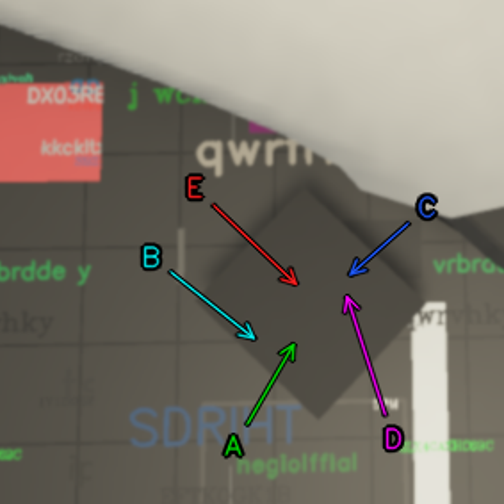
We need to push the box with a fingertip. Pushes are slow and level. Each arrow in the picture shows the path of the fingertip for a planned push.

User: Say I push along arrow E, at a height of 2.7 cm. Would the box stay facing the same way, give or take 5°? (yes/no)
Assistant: yes
